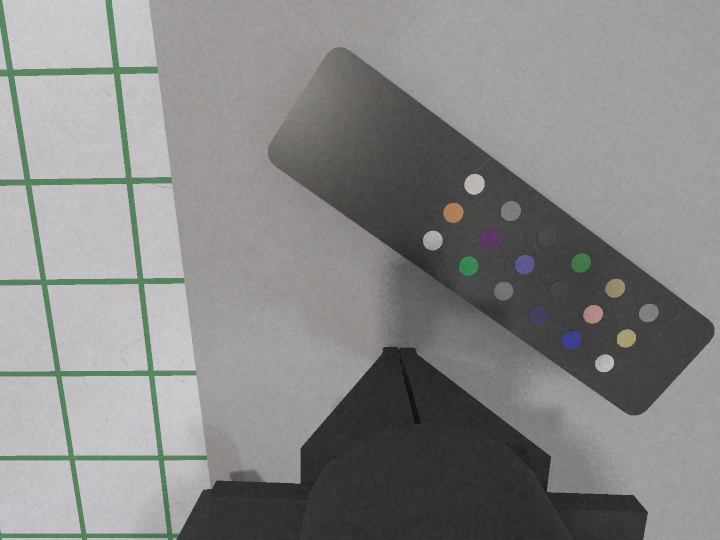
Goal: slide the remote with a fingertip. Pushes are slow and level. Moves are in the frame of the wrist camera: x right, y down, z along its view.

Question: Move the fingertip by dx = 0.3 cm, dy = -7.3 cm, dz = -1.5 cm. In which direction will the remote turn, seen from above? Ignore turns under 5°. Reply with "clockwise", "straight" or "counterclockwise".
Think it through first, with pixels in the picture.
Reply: The push goes from (398, 367) to (411, 173).
In the picture, it goes mostly up.
The center of mass is at (491, 241).
The push's line passes left of the center of mass.
Pushing up, left of the center of mass, turns it clockwise.
Answer: clockwise

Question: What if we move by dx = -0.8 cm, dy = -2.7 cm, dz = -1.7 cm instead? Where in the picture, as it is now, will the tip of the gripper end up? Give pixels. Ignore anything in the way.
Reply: (379, 303)
